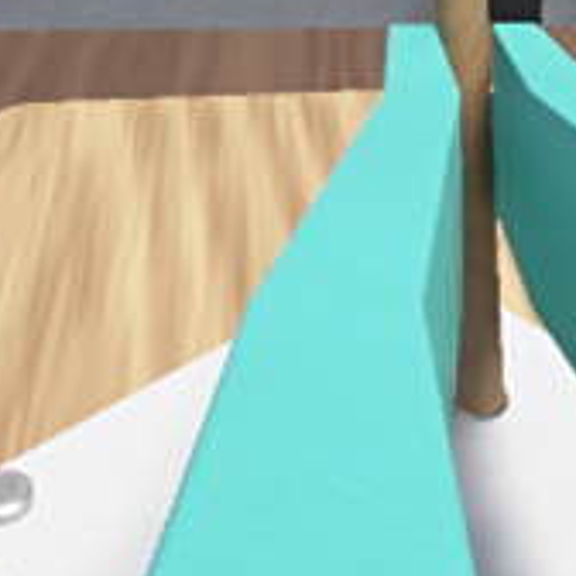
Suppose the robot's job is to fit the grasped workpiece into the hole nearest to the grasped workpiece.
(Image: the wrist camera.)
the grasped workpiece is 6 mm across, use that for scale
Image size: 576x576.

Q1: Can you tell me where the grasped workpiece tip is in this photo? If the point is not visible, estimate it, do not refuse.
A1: (479, 407)
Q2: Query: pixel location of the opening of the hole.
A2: (475, 397)
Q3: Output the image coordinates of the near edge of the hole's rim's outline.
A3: (474, 421)
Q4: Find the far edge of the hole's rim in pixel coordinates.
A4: (475, 375)
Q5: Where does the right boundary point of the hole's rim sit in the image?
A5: (509, 400)
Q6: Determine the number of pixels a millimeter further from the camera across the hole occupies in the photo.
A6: 5.6
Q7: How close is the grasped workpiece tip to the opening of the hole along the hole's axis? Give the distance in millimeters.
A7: 1 mm
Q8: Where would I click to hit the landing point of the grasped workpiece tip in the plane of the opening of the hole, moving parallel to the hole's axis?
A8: (479, 418)
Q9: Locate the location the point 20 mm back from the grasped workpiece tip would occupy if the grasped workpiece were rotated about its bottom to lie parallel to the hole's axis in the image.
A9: (482, 254)
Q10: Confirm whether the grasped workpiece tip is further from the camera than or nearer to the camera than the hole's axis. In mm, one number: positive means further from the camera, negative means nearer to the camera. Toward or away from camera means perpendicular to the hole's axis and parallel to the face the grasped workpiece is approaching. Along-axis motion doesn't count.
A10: -4
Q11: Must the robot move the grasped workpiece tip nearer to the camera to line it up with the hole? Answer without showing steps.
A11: no
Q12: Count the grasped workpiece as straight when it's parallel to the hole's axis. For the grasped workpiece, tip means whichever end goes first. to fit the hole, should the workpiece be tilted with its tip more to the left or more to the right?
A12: left
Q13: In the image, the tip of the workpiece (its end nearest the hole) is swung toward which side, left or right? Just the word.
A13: right
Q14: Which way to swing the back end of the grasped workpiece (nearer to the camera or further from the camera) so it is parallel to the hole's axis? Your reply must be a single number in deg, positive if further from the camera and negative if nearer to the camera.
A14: -7
